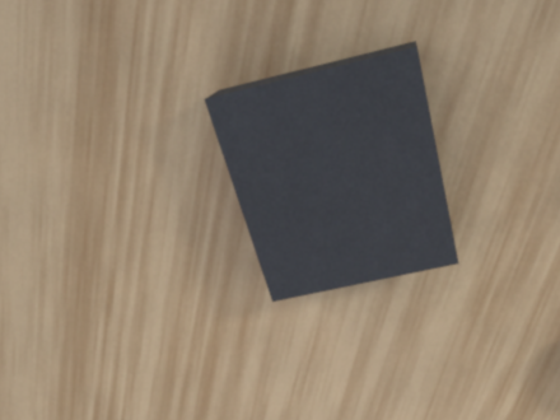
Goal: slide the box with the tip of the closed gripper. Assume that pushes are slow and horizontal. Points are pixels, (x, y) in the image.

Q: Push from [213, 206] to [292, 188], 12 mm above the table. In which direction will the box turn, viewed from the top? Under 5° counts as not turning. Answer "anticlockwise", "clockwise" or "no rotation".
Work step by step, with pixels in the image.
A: In the image, it goes mostly right.
The center of mass is at [340, 177].
The push's line passes through the center of mass.
Pushing right, through the center of mass, slides it with almost no turn.
Answer: no rotation
